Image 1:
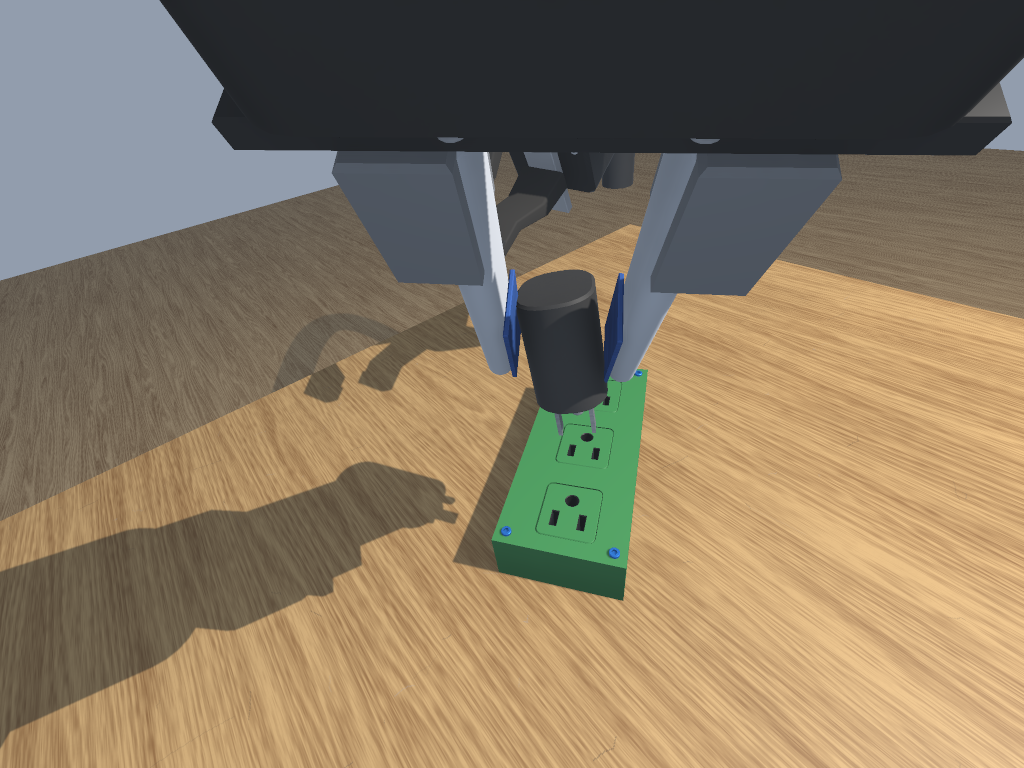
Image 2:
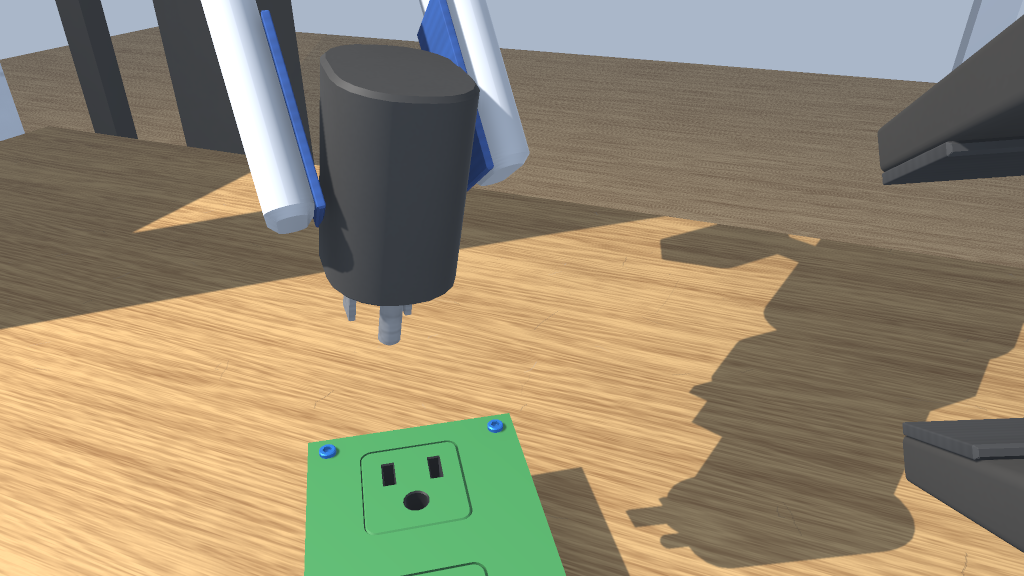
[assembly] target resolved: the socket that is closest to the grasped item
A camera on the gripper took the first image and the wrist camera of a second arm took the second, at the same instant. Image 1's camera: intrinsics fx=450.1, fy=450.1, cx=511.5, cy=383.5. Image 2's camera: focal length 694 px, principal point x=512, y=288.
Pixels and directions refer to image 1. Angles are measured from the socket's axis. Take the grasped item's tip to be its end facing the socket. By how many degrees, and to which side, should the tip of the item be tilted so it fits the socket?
7° to the left
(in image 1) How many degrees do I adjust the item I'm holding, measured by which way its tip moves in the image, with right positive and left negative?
-7°
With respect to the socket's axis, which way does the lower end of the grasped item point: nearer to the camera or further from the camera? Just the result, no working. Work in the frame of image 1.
Nearer
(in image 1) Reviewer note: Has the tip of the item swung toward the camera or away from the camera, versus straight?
The tip has swung 6° toward the camera.
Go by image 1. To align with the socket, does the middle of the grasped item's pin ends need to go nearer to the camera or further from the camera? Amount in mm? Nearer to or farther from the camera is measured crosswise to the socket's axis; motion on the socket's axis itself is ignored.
3.3 mm nearer
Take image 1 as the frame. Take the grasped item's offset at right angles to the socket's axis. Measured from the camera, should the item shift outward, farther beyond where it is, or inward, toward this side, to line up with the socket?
Inward
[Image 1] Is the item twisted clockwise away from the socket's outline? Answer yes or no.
No
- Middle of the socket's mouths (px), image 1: x=569, y=510
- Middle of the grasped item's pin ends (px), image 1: x=577, y=421
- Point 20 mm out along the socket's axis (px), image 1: x=568, y=483
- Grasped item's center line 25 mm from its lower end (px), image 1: x=568, y=368
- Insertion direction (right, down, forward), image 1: [0.11, 0.78, 0.62]
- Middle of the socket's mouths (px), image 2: x=414, y=484
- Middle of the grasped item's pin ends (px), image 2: x=382, y=324
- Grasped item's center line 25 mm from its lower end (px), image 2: x=389, y=225
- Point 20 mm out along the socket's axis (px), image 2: x=408, y=426
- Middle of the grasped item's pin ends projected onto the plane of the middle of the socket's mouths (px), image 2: x=400, y=498
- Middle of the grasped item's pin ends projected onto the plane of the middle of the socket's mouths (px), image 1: x=579, y=505
